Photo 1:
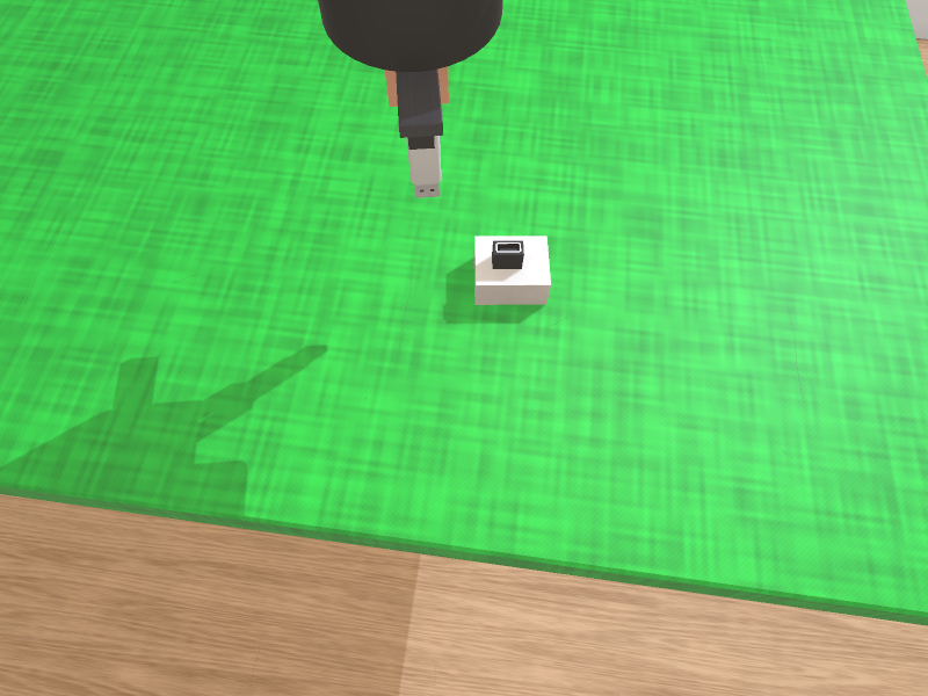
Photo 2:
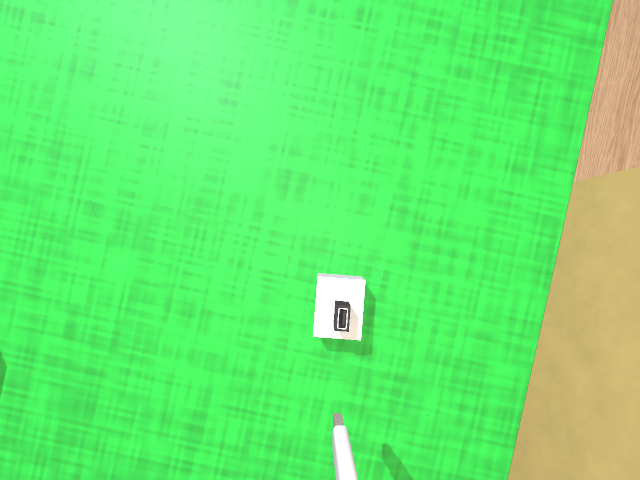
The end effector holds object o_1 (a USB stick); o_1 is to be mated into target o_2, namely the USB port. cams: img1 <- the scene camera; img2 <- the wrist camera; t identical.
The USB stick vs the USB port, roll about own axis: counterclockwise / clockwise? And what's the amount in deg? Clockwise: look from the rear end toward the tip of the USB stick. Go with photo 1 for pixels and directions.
counterclockwise, 4 degrees

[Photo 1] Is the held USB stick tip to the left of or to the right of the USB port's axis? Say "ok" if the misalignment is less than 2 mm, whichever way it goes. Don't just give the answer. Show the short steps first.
Tip at x=427, y=194, USB port at x=508, y=247
Gap along the axis ≈ 42.9 mm
Pushed straight in, it lands at x=430, y=244
Its miss has a component of 77.9 px left
Scale that way ≈ 1.79 px/mm
Offset = 77.9 / 1.79 = 43.5 mm
Final answer: left

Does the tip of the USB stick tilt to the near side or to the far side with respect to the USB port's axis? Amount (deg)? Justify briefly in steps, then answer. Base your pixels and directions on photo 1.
If it were straight, the USB stick would be seen about 40° from end-on
It's seen about 37° from end-on
Its rear end leans 40 - 37 = 3° to the near side, so its tip points to the far side
Final answer: far side, 3 degrees
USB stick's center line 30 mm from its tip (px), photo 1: x=424, y=153
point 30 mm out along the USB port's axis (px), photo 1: x=512, y=213
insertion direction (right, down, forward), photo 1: [0.00, 0.46, 0.89]
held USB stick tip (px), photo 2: x=337, y=424
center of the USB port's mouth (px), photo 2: x=342, y=318
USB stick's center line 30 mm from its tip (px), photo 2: x=344, y=469
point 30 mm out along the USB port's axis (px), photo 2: x=346, y=332
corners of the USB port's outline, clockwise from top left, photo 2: x=339, y=308, x=347, y=309, x=345, y=328, x=338, y=327
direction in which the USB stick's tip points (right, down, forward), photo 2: [-0.05, -0.01, 1.00]
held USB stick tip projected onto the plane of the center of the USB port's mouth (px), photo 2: x=333, y=384

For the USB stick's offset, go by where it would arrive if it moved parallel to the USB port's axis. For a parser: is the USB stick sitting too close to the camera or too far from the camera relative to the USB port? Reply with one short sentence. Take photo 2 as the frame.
It is too far from the camera.

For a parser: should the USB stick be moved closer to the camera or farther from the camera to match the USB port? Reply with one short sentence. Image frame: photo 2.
It should be moved closer to the camera.
